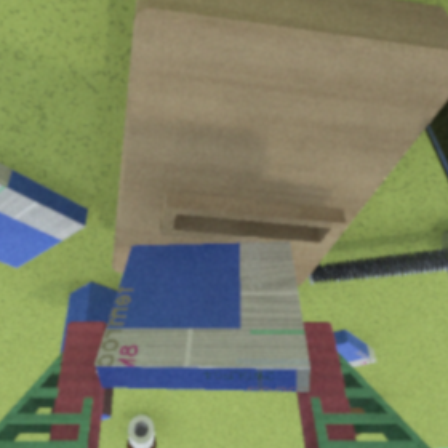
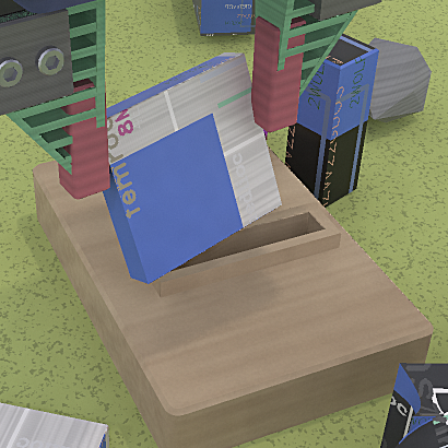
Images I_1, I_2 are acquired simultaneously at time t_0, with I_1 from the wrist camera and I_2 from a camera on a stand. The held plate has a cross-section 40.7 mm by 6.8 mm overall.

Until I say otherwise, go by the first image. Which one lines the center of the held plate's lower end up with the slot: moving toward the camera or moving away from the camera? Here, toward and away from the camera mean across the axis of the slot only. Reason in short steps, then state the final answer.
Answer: The first image: leading end at (210, 253), slot at (251, 229)
The second image: leading end at (208, 240), slot at (241, 240)
Let g be the gap along the axis, d the offset away from the first image's camera, and s the offset to the right in the first image
s ≈ -11.2 mm
In the first image it looks 5.2 mm out along the axis: 0.85 g + 0.53 d + 0.03 s = 5.2
In the second image it looks -0.6 mm out along the axis: 0.78 g - 0.44 d + 0.44 s = -0.6
Solving: g = 6.0 mm, d = 0.8 mm
So: toward

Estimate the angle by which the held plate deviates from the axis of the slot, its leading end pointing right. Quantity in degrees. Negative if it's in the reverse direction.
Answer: 3

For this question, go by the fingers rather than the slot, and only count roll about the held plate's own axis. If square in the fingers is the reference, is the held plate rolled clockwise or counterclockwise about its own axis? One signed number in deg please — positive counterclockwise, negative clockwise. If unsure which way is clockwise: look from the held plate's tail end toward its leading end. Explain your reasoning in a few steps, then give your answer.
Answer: Across its leading end, its midline runs from (134, 255) to (290, 251)
Square in the fingers, that would run from (133, 248) to (289, 258)
So it's rolled about 6° counterclockwise
So: 6

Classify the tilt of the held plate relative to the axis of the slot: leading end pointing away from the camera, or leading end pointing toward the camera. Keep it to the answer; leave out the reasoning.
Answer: away

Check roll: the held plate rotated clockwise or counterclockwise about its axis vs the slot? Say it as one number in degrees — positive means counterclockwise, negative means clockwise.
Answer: 16
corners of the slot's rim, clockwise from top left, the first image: (176, 214), (331, 228), (320, 243), (171, 230)
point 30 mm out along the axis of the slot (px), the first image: (263, 343)
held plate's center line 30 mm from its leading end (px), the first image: (202, 347)
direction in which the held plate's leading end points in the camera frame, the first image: [0.10, -0.48, 0.87]
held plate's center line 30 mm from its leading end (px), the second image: (173, 118)
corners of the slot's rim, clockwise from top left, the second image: (155, 252), (309, 211), (324, 228), (167, 271)
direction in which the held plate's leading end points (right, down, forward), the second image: [0.27, 0.87, 0.40]
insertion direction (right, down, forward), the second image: [0.00, 0.77, 0.64]
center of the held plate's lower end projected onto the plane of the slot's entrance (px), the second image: (208, 260)
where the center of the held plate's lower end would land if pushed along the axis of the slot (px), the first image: (209, 233)

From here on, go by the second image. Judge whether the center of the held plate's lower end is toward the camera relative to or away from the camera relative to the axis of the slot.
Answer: toward

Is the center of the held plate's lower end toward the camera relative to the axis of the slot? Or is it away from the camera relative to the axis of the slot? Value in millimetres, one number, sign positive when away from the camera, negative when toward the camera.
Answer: -8.3

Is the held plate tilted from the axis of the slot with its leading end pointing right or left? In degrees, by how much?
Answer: right, 17 degrees

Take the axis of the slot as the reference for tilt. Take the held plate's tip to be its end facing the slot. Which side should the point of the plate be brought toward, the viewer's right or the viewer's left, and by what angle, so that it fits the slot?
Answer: The viewer's left, 17°
